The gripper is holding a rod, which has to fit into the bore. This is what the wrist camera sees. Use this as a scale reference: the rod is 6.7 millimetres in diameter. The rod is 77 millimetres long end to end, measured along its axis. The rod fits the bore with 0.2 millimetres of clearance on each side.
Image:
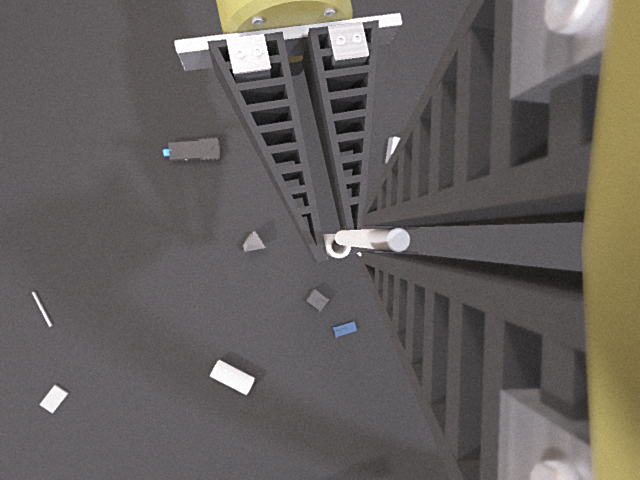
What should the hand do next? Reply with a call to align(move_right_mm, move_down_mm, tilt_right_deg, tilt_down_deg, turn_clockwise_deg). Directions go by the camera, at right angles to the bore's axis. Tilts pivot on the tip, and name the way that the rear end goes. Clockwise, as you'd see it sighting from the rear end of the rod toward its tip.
align(-0.4, 3.9, 0, 0, 0)
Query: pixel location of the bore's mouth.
(339, 245)
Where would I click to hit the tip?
(342, 237)
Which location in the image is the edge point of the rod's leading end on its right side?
(349, 237)
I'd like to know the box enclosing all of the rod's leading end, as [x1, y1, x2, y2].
[335, 230, 349, 245]
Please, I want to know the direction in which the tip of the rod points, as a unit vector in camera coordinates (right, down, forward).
[-0.16, 0.01, 0.99]
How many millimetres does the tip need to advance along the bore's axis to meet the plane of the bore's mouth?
Unclear from nearly end-on: about 0 to 10 mm. A side view would help.
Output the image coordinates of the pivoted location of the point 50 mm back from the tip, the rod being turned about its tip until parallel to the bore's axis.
(372, 238)
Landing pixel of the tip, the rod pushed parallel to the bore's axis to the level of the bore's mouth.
(339, 237)
